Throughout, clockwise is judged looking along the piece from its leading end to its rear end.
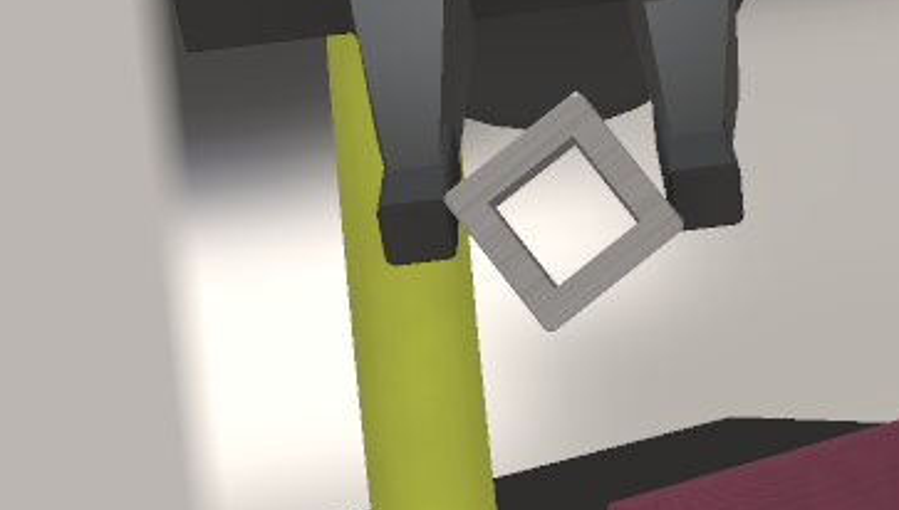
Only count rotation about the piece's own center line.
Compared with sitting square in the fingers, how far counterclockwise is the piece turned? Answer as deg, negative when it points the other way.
31.5
